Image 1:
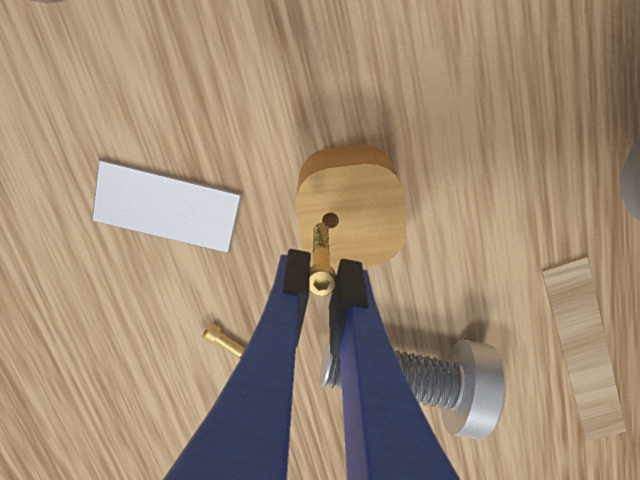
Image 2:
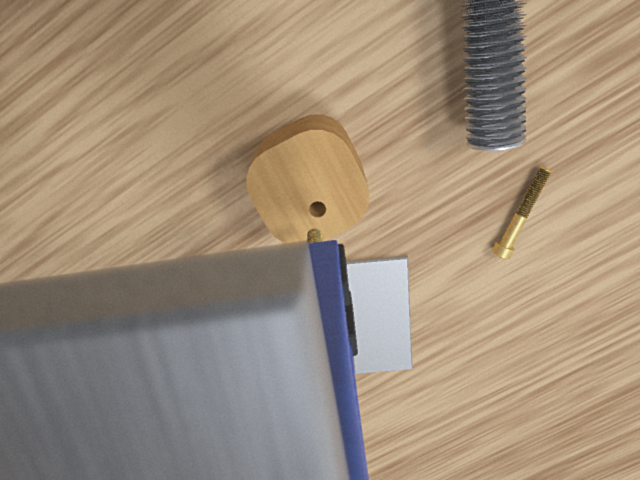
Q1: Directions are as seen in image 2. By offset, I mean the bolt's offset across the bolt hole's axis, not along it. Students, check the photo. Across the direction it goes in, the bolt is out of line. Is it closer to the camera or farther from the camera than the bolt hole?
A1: Farther
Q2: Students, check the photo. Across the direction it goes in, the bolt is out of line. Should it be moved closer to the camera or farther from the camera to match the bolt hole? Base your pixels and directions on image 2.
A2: Closer
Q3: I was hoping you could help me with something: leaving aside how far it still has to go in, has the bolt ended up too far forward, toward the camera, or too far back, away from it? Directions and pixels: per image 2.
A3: back
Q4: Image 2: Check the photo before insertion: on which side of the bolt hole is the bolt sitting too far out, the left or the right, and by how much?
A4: The left, 1 mm
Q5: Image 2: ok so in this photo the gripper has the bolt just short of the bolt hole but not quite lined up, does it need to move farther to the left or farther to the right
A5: farther to the right
